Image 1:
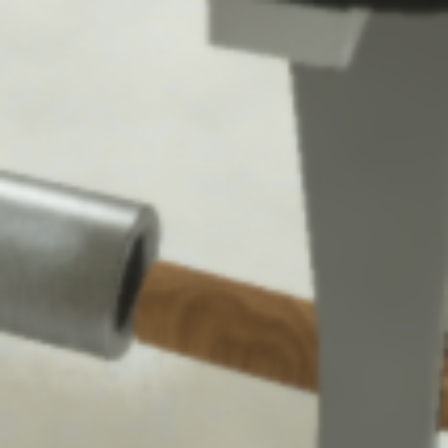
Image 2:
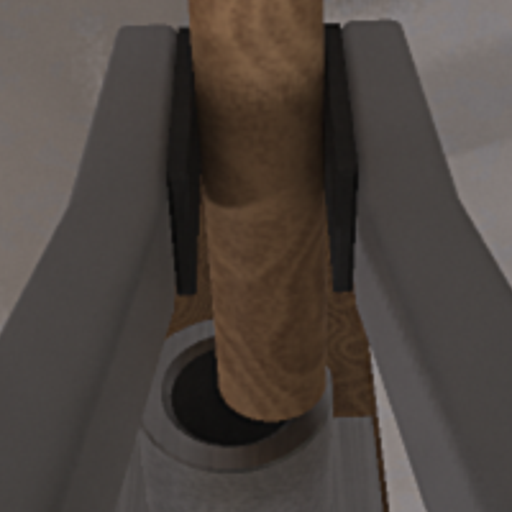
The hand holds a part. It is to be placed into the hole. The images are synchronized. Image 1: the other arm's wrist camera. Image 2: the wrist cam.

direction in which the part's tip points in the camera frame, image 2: [0.04, 0.84, 0.54]
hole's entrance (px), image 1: (135, 283)
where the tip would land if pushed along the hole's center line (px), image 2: (273, 401)
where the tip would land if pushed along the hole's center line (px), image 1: (124, 294)
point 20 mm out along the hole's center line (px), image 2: (226, 269)
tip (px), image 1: (145, 299)
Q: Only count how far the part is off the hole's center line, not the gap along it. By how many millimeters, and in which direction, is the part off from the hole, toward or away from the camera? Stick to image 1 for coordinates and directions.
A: 5 mm toward the camera
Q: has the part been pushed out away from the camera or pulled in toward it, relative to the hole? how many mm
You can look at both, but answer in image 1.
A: pulled in toward the camera, 5 mm
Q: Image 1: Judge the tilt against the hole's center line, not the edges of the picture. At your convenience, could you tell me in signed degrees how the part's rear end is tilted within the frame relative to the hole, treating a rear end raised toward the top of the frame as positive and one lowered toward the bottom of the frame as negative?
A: -2°
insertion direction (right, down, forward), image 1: [-0.94, -0.20, 0.28]
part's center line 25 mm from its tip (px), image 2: (265, 217)
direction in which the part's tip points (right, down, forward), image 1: [-0.94, -0.24, 0.24]
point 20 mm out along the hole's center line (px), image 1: (264, 315)
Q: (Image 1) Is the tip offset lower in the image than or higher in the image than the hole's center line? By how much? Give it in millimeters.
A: lower, 2 mm
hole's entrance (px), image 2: (233, 387)
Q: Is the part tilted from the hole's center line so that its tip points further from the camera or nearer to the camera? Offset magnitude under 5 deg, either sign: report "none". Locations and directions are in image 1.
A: none
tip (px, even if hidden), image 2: (273, 383)
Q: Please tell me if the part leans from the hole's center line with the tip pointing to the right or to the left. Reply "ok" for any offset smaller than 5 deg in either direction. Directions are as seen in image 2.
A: ok
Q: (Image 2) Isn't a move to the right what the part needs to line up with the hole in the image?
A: No
